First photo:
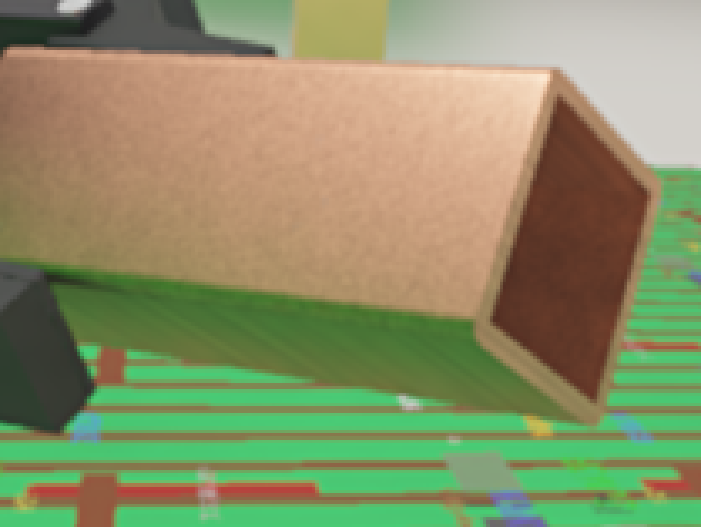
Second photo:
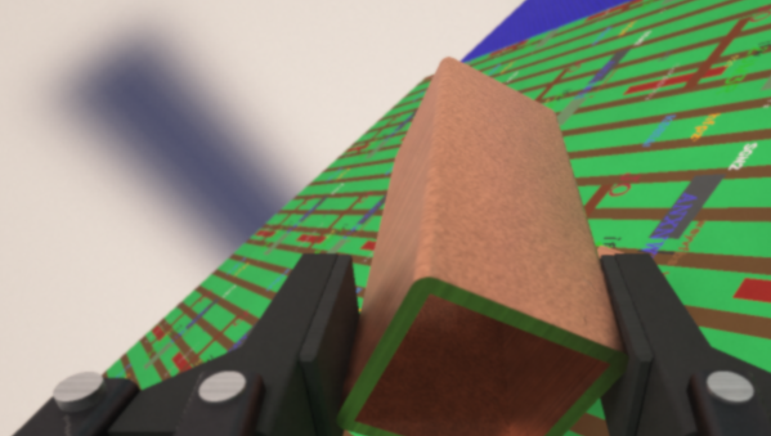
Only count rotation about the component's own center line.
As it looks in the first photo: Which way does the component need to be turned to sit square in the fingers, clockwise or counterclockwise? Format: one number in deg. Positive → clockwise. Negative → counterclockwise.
+27
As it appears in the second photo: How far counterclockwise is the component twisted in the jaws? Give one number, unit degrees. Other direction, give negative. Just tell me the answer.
-27
